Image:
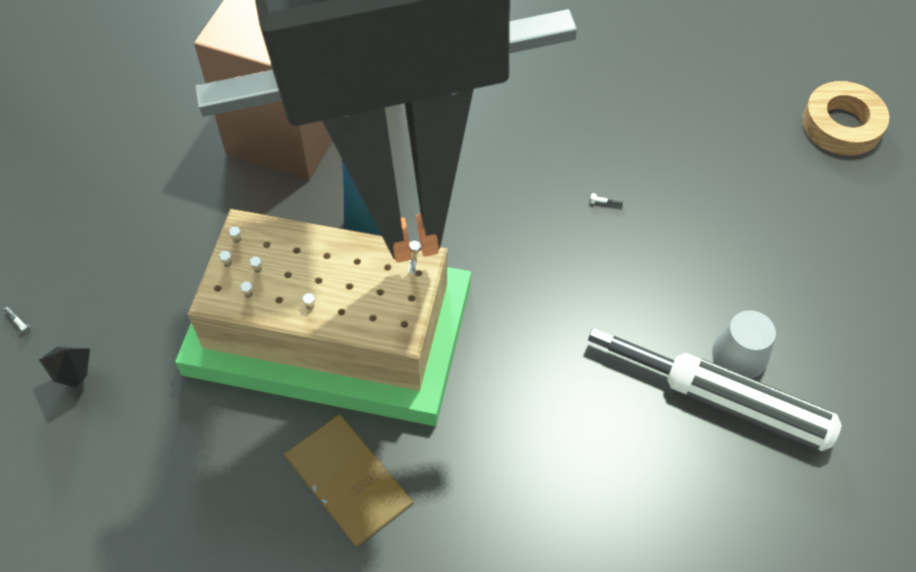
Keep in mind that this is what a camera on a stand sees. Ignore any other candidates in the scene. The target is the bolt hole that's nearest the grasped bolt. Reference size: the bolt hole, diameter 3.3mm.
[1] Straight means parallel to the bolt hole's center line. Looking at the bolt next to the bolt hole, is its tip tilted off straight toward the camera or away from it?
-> Its tip is tilted off toward the camera.

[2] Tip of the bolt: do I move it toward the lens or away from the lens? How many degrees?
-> Away from the lens, 8°

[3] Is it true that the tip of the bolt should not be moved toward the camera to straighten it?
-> Yes

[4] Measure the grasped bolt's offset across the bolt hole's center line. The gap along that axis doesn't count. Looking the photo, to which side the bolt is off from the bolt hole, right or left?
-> Left

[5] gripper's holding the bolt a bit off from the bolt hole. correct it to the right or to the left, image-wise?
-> to the right

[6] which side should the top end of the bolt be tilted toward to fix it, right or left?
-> left

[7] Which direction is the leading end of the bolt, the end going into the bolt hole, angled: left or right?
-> left
